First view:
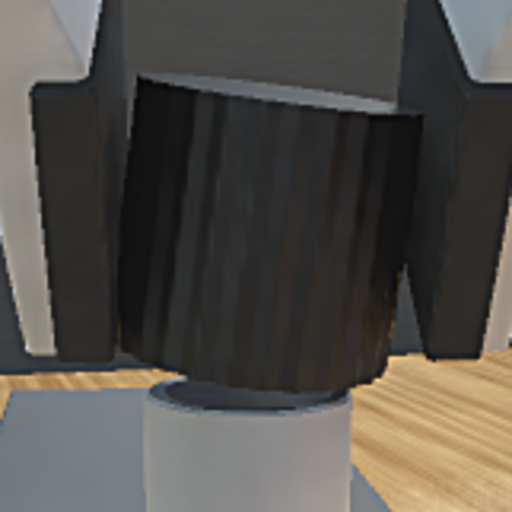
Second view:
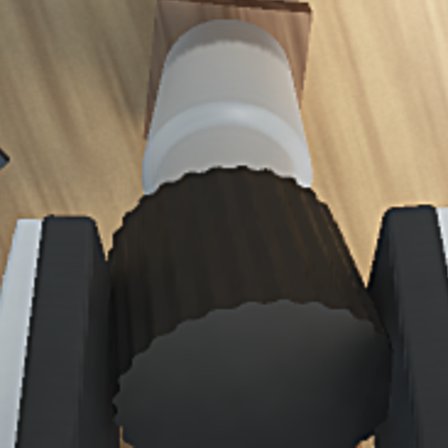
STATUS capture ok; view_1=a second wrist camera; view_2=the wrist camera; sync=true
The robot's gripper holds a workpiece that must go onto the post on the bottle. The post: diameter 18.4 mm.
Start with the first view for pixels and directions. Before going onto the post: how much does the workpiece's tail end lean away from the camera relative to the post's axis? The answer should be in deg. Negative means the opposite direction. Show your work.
If it were straight, the workpiece would be seen about 80° from end-on
It's seen about 74° from end-on
Its tail end leans 80 - 74 = 6° towards the camera, so its leading end points away from the camera
So: -6

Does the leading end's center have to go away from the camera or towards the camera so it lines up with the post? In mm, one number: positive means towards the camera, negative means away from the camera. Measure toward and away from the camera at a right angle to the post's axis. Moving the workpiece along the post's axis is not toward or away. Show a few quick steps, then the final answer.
The first view: leading end at (247, 346), post at (248, 390)
The second view: leading end at (225, 260), post at (226, 257)
Let g be the gap along the axis, d the offset away from the first view's camera, and s the offset to the right in the first view
s ≈ -0.1 mm
In the first view it looks 3.9 mm out along the axis: 0.98 g + 0.2 d = 3.9
In the second view it looks 0.4 mm out along the axis: 0.5 g - 0.86 d + 0.01 s = 0.4
Solving: g = 3.6 mm, d = 1.7 mm
So: 1.7
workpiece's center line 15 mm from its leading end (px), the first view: (270, 182)
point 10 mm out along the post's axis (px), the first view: (249, 278)
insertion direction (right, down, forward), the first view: [0.00, 1.00, 0.03]
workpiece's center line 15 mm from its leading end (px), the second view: (246, 348)
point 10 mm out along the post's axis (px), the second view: (226, 303)
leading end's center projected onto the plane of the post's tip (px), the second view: (225, 245)
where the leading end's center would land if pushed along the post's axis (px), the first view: (247, 386)
